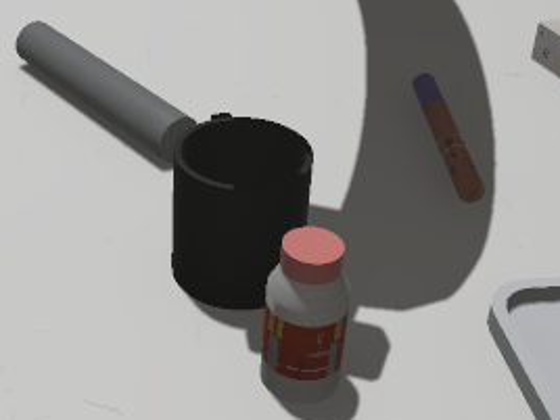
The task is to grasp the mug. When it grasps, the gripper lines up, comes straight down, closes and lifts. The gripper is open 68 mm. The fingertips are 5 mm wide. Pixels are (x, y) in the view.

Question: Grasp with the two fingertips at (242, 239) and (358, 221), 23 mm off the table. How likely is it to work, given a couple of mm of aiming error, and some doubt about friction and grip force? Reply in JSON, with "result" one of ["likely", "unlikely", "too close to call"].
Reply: {"result": "likely"}
